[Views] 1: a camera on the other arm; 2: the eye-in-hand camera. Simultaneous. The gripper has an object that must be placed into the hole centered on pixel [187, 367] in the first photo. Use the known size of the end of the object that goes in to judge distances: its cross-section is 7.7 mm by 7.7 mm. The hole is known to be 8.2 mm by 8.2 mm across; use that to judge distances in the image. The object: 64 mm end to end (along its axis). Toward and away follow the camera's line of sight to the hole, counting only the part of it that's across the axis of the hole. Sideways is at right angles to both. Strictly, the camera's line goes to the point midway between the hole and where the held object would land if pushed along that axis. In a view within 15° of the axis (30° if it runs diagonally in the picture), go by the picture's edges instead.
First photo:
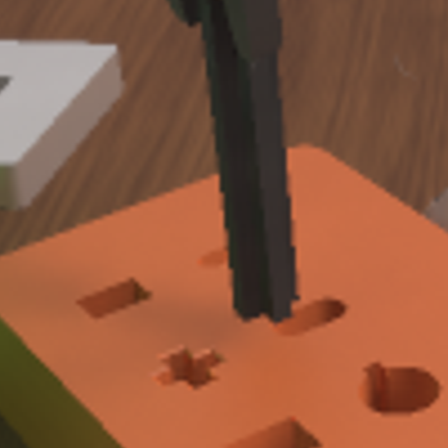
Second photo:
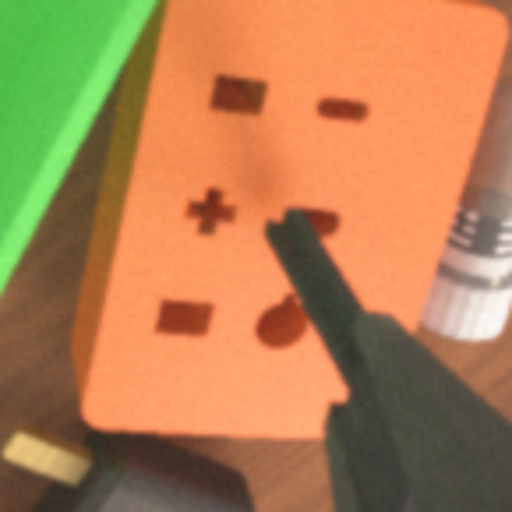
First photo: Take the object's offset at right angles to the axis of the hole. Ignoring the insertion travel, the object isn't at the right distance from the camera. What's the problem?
It's too far from the camera.
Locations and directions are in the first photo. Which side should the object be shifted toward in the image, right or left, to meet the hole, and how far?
Left, 10.4 mm
